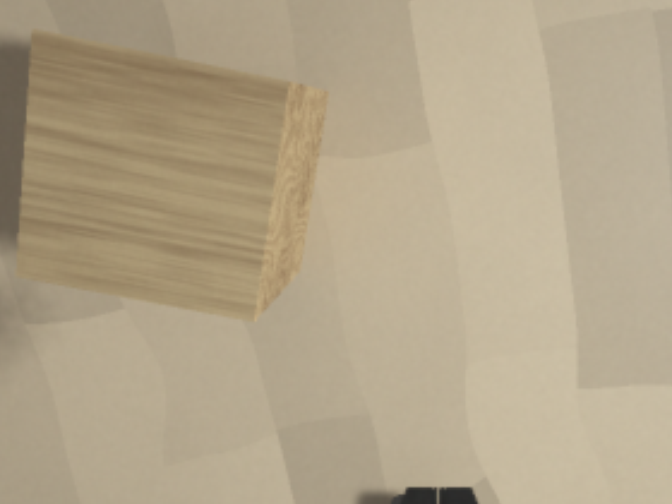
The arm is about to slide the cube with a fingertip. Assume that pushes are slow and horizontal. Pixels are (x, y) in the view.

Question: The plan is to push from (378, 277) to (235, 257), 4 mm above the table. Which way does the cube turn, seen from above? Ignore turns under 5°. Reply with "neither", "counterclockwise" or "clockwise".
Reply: clockwise
